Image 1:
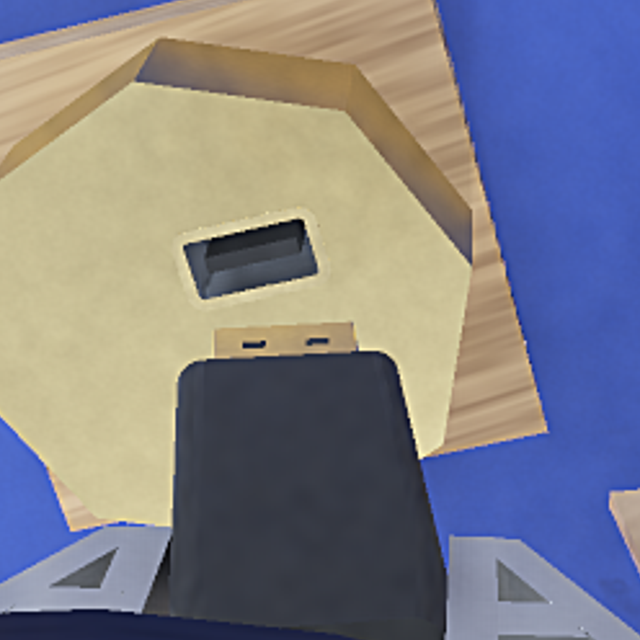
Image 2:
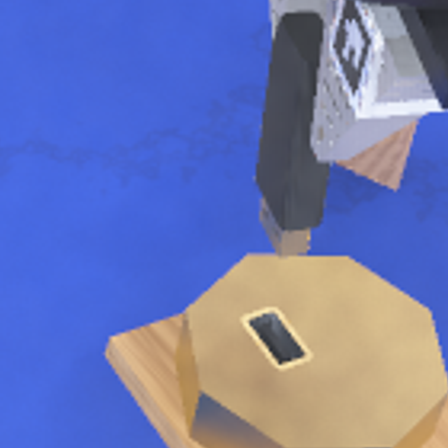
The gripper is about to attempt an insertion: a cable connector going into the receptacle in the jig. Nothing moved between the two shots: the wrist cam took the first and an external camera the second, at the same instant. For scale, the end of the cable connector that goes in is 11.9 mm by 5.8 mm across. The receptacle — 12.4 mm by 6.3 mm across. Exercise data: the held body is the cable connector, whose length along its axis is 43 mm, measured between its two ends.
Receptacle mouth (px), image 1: [251, 259]
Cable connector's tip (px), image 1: [284, 354]
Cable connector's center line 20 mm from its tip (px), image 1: [296, 476]
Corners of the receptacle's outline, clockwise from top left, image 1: [181, 244], [302, 216], [320, 273], [200, 300]
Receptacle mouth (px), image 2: [276, 338]
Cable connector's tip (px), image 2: [282, 237]
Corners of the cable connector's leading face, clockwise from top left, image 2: [258, 219], [287, 215], [307, 254], [278, 258]
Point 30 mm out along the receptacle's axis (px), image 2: [308, 227]
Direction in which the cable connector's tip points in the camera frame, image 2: [-0.06, 0.67, 0.74]
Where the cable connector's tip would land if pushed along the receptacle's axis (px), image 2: [260, 316]
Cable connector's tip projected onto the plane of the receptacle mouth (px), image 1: [309, 245]

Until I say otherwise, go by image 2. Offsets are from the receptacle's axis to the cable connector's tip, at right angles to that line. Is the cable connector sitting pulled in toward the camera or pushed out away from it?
Pushed out away from the camera, 4 mm.

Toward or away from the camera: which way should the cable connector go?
Toward the camera

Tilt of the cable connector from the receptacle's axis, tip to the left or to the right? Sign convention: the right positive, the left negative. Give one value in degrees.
6.3

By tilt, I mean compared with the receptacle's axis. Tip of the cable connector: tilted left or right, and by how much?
Right by 6.3°

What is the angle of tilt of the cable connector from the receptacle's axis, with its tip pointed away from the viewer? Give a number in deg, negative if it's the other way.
-6.7

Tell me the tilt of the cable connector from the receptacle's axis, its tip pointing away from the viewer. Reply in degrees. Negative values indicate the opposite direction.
-6.7

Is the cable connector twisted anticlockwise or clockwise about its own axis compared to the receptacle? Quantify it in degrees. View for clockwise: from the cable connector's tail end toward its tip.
14.9 deg clockwise

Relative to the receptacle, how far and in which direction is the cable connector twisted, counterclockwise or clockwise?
It's twisted 14.9° clockwise.

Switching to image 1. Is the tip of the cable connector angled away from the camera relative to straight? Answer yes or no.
yes
